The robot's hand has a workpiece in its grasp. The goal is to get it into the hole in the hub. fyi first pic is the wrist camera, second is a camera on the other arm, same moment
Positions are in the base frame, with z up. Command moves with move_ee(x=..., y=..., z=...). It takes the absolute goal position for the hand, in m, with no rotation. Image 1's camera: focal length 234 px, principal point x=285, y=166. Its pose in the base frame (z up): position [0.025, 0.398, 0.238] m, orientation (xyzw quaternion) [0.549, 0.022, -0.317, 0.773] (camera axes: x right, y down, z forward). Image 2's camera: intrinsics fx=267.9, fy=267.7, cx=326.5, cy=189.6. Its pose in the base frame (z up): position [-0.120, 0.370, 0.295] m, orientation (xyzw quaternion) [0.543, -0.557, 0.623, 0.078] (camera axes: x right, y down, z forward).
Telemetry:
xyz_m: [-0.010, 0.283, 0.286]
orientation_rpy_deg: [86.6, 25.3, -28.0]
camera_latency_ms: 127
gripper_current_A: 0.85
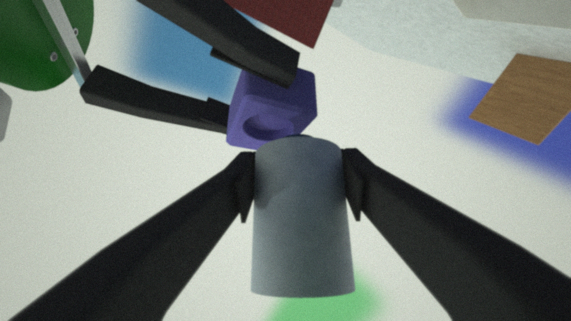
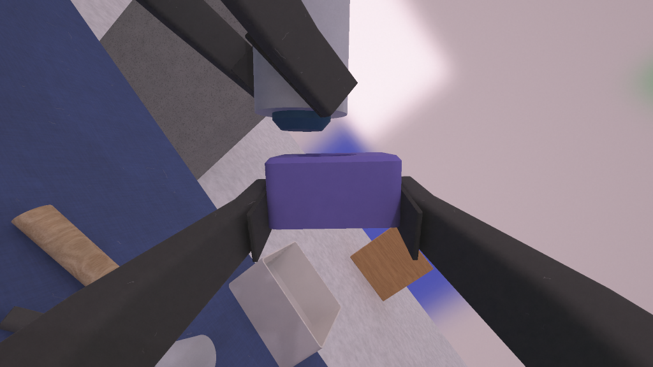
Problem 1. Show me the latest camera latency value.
127 ms
